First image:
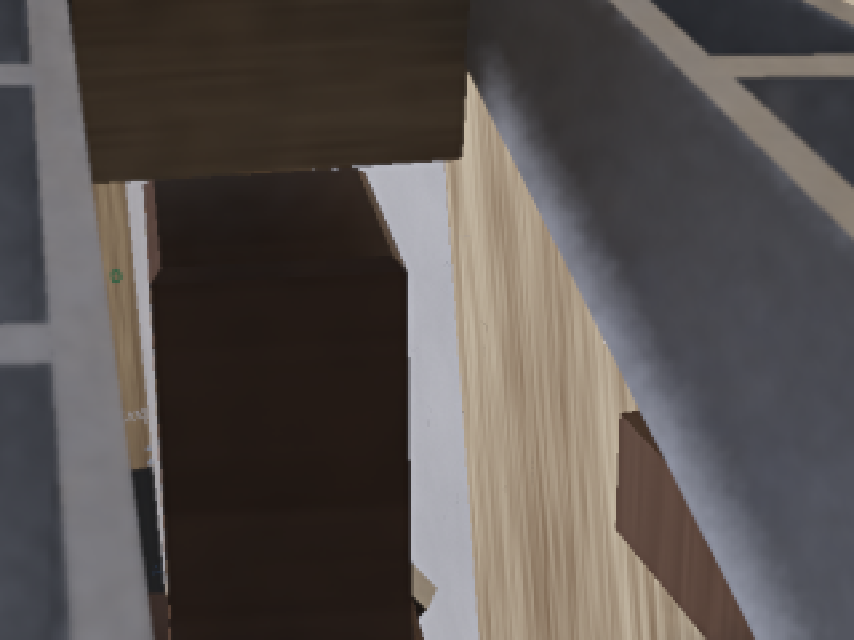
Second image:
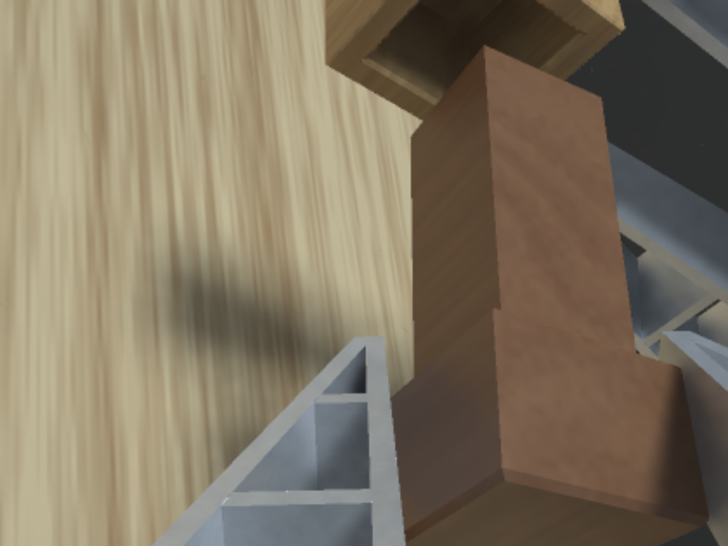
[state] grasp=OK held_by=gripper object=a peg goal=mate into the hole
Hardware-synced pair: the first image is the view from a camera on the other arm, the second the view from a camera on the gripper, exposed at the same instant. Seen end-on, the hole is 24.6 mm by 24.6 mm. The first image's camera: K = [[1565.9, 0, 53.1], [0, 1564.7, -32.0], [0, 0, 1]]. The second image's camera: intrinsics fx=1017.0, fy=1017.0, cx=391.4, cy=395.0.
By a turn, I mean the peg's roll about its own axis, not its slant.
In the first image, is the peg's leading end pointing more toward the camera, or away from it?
toward

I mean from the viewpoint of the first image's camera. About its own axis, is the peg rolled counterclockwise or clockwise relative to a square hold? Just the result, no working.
counterclockwise

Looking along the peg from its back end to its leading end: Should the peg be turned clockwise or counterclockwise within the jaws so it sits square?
counterclockwise
